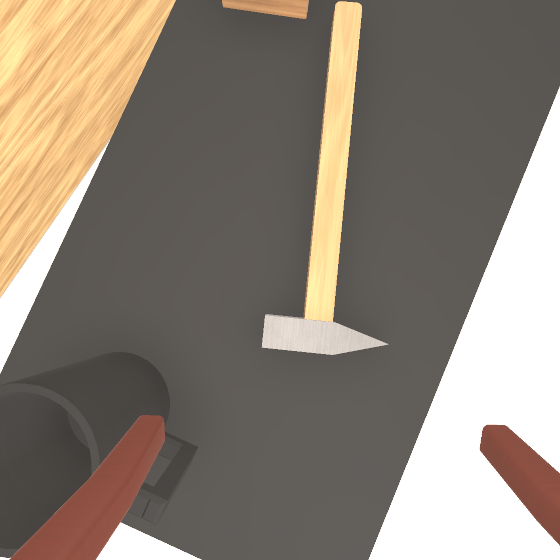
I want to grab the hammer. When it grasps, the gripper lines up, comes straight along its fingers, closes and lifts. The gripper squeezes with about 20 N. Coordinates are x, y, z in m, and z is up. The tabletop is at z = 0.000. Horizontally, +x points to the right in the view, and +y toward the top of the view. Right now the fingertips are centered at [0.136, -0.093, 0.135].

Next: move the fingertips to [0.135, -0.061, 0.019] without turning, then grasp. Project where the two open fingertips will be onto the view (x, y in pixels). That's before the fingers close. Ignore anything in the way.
[222, 313] and [375, 317]

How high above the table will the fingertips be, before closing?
0.019 m

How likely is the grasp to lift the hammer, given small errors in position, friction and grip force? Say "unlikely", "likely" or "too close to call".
unlikely
